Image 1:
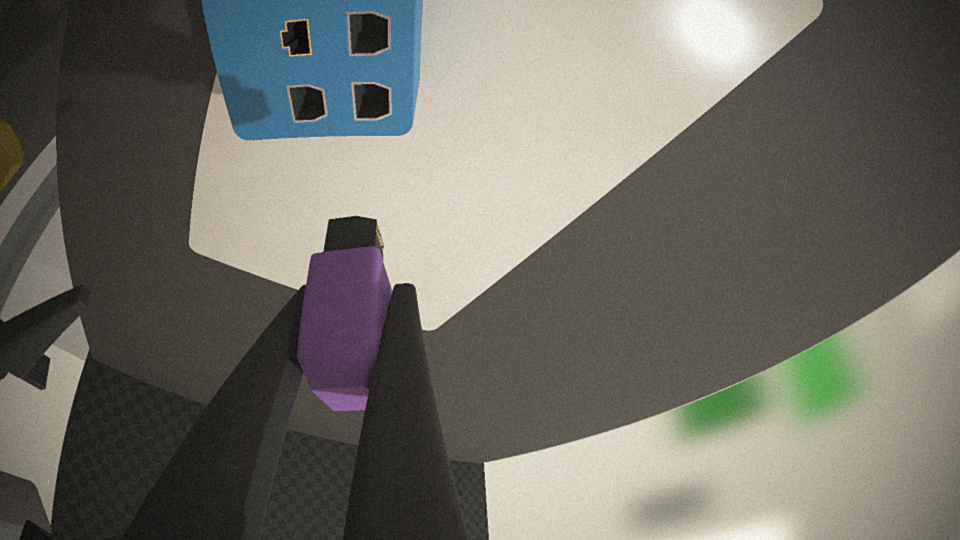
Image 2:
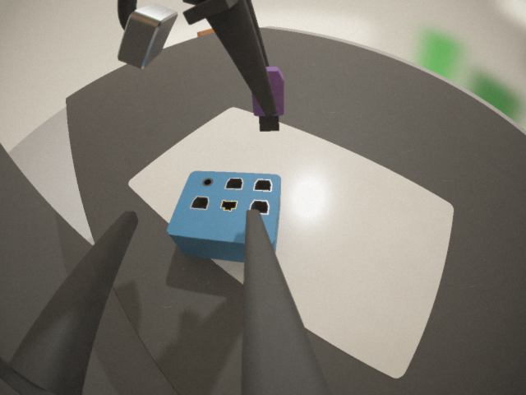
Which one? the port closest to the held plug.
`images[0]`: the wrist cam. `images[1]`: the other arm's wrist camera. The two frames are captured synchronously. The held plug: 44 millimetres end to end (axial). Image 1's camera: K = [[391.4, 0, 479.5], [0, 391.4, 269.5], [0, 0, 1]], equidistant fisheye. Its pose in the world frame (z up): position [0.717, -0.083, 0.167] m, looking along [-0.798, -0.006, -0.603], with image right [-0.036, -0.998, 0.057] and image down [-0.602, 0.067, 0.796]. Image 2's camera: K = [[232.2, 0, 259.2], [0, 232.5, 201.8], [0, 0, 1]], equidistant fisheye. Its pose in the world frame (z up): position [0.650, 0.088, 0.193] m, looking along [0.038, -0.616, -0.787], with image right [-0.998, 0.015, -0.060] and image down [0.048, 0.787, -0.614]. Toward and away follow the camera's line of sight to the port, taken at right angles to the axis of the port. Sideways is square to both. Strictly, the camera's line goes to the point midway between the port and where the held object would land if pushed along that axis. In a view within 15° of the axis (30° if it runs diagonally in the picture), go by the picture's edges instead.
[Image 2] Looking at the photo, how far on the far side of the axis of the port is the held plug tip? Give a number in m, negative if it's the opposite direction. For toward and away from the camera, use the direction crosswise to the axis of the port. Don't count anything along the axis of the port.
0.003

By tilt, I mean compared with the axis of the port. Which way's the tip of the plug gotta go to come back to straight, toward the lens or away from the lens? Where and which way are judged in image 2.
Away

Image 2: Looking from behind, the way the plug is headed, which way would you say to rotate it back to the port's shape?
Clockwise.

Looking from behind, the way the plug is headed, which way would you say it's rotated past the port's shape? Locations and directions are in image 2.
Counterclockwise.

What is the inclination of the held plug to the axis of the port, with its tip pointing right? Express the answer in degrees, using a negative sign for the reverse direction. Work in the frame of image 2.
0
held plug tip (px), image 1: [358, 234]
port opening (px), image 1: [372, 101]
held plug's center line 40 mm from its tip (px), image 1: [348, 382]
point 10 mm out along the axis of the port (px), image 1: [367, 115]
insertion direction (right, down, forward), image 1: [-0.06, -0.80, 0.60]
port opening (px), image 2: [263, 185]
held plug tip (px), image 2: [269, 127]
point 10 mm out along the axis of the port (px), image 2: [262, 177]
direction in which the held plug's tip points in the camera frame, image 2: [0.06, 0.67, 0.74]
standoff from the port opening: 0.058 m
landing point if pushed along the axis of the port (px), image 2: [271, 181]
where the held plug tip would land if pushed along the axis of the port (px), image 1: [384, 117]

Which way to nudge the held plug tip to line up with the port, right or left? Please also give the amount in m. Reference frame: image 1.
left, 0.006 m

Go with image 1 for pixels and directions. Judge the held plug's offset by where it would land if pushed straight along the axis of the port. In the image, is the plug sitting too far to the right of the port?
Yes
